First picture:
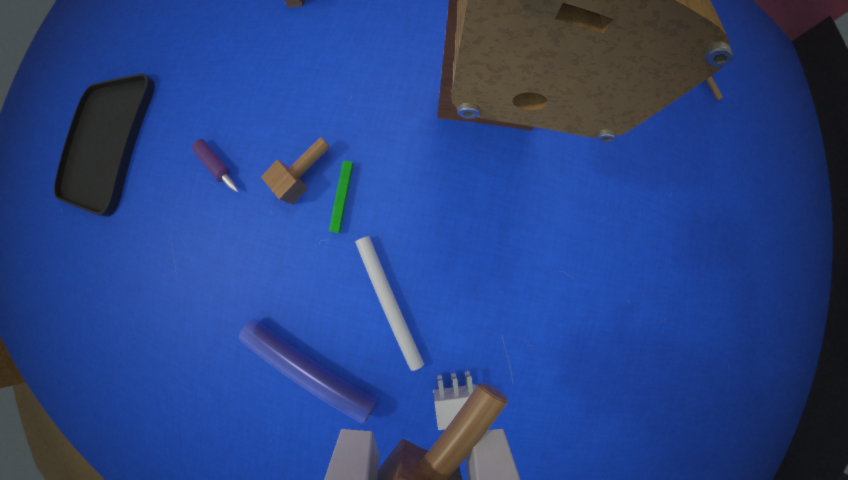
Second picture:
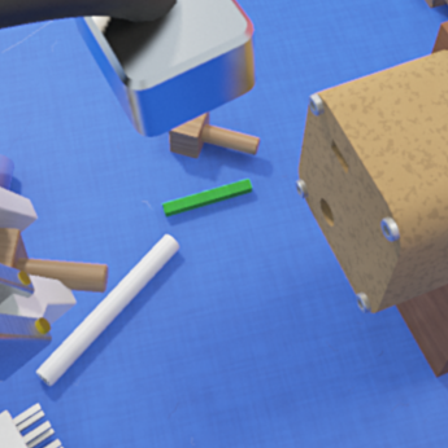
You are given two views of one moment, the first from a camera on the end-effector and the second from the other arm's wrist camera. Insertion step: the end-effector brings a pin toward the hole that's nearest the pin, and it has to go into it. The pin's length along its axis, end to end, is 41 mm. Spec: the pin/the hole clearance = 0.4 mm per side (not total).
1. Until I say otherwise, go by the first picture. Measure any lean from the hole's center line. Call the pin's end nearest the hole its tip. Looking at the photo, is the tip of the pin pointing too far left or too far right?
It's pointing too far right.
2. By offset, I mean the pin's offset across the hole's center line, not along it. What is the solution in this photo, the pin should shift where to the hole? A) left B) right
B
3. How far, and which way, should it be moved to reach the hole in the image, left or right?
3.6 mm right
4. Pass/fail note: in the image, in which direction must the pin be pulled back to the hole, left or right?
Right
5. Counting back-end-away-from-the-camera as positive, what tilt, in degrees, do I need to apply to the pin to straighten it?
10 degrees
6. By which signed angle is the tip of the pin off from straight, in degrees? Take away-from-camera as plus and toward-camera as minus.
+10°
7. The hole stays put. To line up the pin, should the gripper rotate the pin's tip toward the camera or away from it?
Rotate the tip 10° toward the camera.
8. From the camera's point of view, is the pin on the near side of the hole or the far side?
The near side.
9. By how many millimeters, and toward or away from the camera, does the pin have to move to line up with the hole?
2.3 mm away from the camera.
